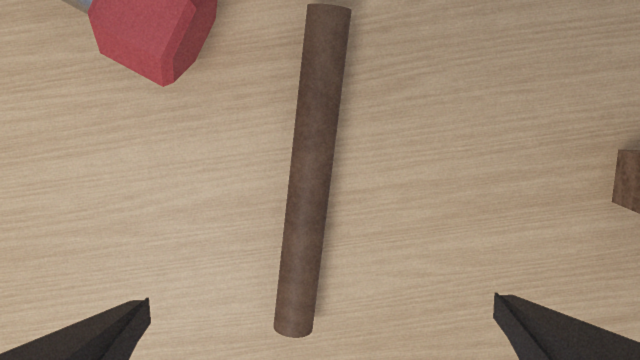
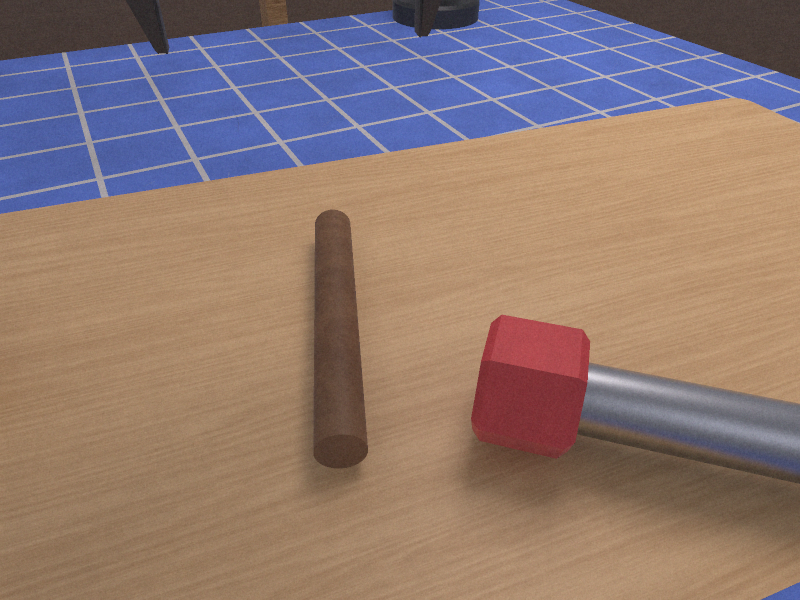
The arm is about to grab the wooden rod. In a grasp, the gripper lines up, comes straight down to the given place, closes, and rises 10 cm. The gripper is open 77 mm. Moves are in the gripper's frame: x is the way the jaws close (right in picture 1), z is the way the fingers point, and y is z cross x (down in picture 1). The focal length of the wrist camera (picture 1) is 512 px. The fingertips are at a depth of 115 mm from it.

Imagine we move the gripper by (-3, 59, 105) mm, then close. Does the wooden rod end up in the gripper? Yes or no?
Yes

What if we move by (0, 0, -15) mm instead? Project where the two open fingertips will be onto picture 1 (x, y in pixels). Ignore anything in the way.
(125, 344) and (519, 338)

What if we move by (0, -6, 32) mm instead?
(184, 238) and (455, 234)

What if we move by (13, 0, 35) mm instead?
(234, 256) and (498, 252)

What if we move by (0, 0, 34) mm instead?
(188, 258) and (454, 254)

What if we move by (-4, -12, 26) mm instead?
(162, 224) and (447, 220)
